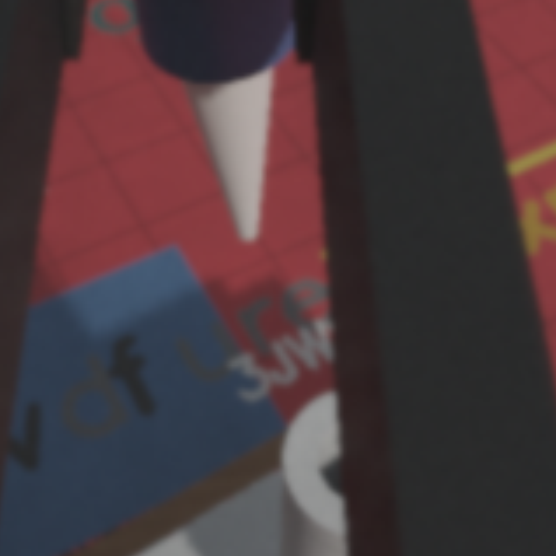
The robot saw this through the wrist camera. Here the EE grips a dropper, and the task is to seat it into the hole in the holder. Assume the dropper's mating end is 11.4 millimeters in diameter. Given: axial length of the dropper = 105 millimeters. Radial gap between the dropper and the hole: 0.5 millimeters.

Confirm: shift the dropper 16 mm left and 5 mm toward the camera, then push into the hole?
No. That move goes the wrong way. Swing the dropper's rear end 5° right, pivoting on its leading end. Shift the dropper 16 mm right and 5 mm toward the camera. Then slide it straight in.
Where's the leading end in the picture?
(247, 232)
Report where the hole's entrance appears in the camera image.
(363, 459)
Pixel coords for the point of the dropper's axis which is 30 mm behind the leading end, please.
(223, 50)
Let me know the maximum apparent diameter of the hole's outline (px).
94 px
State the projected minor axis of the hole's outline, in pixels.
86 px
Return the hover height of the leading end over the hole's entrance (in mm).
40 mm
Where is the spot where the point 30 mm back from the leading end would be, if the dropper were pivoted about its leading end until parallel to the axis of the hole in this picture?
(248, 49)
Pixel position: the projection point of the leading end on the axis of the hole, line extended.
(382, 273)
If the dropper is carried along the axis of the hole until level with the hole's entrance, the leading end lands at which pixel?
(246, 419)
